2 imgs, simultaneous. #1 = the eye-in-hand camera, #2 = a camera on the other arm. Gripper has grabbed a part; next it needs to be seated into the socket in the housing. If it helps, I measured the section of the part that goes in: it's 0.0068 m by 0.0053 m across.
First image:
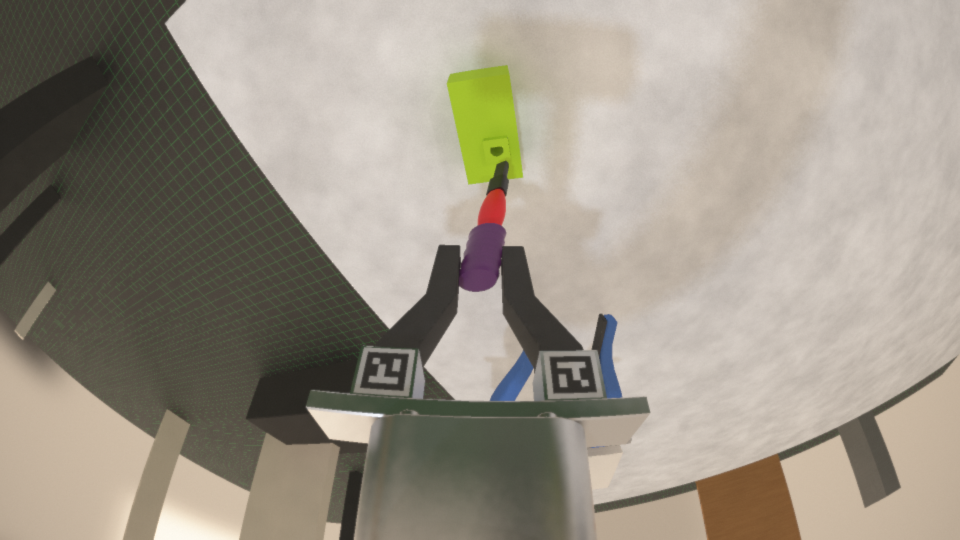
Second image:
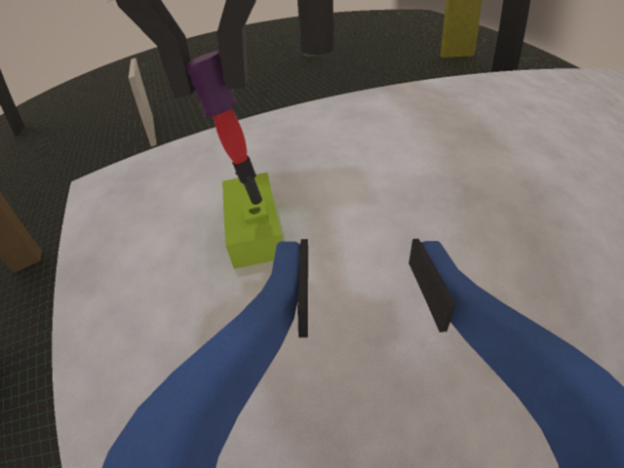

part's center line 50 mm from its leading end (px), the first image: (490, 220)
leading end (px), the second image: (256, 200)
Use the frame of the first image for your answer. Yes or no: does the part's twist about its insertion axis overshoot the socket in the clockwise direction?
No
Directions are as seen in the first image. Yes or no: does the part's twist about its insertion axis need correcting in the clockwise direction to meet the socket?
Yes
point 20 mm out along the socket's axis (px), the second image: (249, 183)
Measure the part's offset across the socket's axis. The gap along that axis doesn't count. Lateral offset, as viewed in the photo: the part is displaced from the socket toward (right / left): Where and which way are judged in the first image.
Right
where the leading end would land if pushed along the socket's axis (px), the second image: (259, 213)
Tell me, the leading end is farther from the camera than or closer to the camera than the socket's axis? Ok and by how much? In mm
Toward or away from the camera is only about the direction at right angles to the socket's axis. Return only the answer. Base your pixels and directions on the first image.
farther, 3.9 mm
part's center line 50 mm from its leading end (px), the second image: (227, 126)
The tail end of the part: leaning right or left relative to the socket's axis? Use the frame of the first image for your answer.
left
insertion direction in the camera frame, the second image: [0.05, 0.69, 0.72]
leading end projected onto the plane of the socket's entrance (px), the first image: (502, 156)
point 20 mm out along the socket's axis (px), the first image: (497, 167)
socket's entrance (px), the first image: (496, 150)
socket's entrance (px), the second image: (254, 209)
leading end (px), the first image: (502, 165)
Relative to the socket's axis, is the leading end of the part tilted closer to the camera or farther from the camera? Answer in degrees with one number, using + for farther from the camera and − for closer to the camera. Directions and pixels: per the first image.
-1
